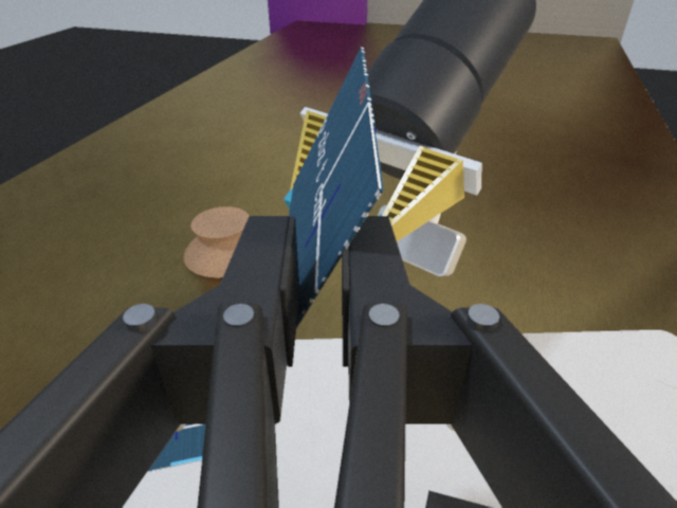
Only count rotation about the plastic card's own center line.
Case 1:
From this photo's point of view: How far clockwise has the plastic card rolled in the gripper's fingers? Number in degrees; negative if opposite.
26

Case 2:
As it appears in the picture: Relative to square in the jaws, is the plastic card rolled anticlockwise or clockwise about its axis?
clockwise

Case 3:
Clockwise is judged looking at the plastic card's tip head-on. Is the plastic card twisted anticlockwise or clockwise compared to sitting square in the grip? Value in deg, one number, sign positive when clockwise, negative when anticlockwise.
-26

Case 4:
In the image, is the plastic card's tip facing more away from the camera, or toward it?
away
